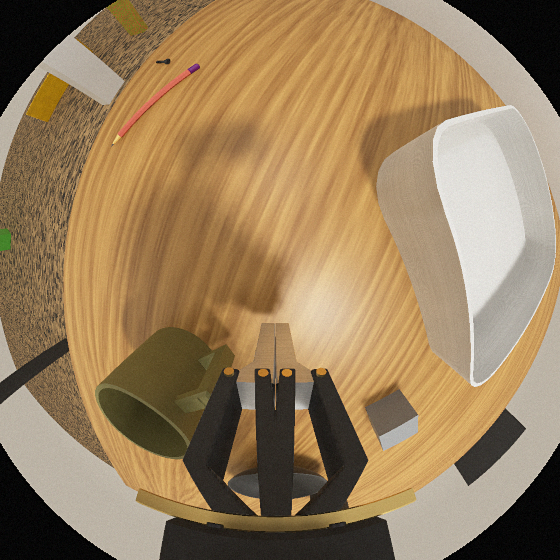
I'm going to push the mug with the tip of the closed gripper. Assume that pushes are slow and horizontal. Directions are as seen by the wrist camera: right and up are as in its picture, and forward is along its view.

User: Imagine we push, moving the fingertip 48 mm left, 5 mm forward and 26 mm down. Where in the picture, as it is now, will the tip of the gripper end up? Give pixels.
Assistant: (209, 366)

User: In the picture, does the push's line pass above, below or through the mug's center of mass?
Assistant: Through it

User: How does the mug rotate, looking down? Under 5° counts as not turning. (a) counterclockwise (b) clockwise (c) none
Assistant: c

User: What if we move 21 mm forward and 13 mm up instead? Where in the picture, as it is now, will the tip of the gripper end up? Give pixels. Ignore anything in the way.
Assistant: (275, 312)

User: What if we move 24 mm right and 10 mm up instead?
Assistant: (312, 321)

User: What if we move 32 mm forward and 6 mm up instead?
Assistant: (276, 319)
